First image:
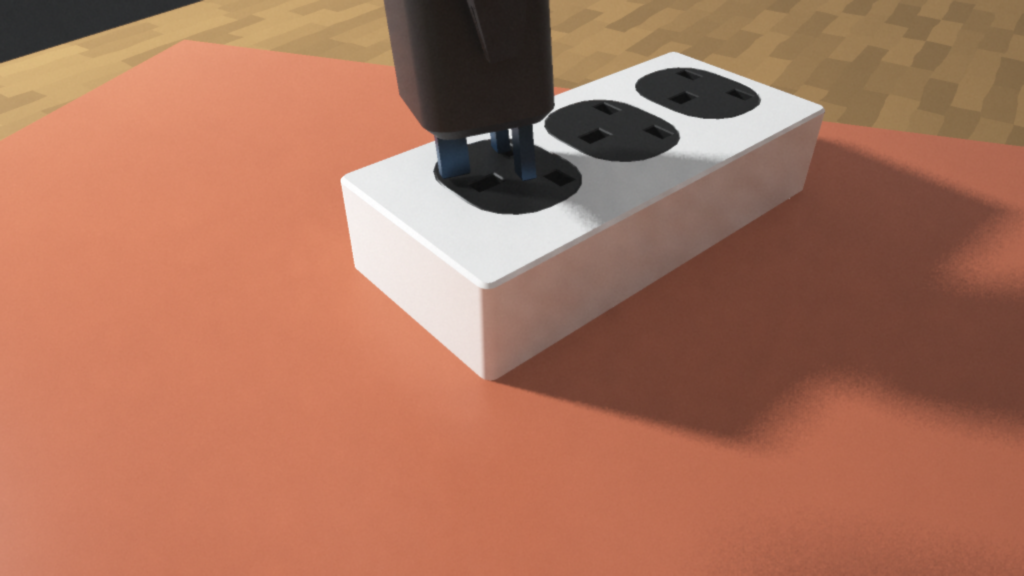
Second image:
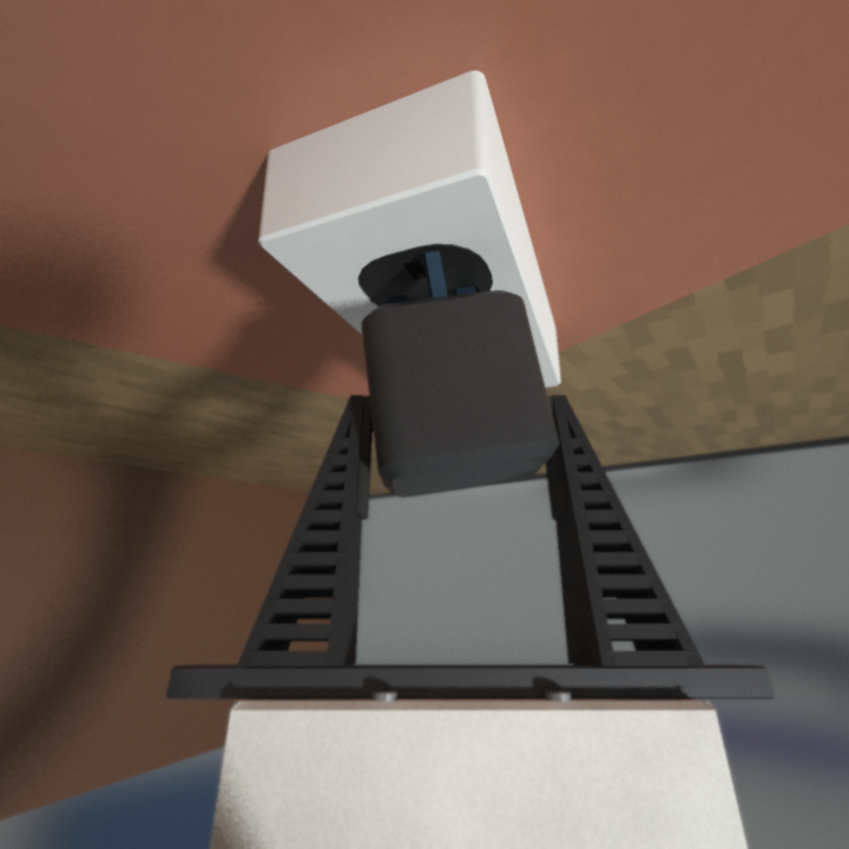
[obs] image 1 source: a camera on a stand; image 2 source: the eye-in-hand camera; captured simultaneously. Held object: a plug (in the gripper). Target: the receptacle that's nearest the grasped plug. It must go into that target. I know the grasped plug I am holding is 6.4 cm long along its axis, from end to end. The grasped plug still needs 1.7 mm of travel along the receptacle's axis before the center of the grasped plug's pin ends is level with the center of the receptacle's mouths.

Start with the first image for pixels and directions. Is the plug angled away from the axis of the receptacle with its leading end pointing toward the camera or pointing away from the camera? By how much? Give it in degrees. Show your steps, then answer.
Leading end at (480, 169)
30 mm back along its center line: (468, 62)
If it were straight, that would be at (477, 66)
The difference has a component of 5.3 px away from the camera
At about 1.51 px/mm, that's 5.3 / 1.51 = 3.5 mm
Its rear end leans asin(3.5 / 30) = 7° that way, so its leading end points toward the camera
So: Toward, 7°
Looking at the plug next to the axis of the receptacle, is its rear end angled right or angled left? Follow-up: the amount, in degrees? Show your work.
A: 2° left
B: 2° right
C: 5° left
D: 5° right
Leading end at (480, 169)
30 mm back along its center line: (468, 62)
If it were straight, that would be at (477, 66)
The difference has a component of 9.3 px left
At about 3.88 px/mm, that's 9.3 / 3.88 = 2.4 mm
Its rear end leans asin(2.4 / 30) = 5° that way, so its leading end points right
So: C
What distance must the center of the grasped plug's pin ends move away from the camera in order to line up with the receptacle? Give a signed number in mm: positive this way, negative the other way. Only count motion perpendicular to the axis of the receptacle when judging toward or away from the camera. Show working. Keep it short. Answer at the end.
The first image: leading end at (480, 169), receptacle at (507, 173)
The second image: leading end at (431, 275), receptacle at (425, 284)
Let g be the gap along the axis, d the offset away from the first image's camera, and s the offset to the right in the first image
s ≈ -7.4 mm
In the first image it looks 1.1 mm out along the axis: 0.87 g + 0.5 d + 0.01 s = 1.1
In the second image it looks 1.8 mm across the axis (right is positive): 0.95 d - 0.31 s = 1.8
Solving: g = 1.6 mm, d = -0.5 mm
So: 0.5
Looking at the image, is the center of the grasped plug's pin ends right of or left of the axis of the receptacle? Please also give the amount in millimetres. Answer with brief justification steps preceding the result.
Leading end at (480, 169), receptacle at (507, 173)
Gap along the axis ≈ 1.7 mm
Pushed straight in, it lands at (481, 174)
Its miss has a component of 26.2 px left
Scale that way ≈ 3.53 px/mm
Offset = 26.2 / 3.53 = 7.4 mm
So: Left, 7.4 mm
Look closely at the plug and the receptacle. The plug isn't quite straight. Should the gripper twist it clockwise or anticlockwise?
anticlockwise
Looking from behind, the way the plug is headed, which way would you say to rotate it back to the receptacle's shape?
Counterclockwise.
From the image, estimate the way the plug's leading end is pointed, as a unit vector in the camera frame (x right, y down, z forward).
[0.08, 0.85, 0.52]
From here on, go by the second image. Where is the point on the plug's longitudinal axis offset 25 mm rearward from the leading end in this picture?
(444, 348)
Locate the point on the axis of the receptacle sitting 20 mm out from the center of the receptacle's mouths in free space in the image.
(426, 341)
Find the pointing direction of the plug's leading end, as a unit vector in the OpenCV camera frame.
[-0.14, -0.94, 0.32]
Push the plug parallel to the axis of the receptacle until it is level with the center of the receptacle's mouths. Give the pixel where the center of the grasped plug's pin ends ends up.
(431, 271)
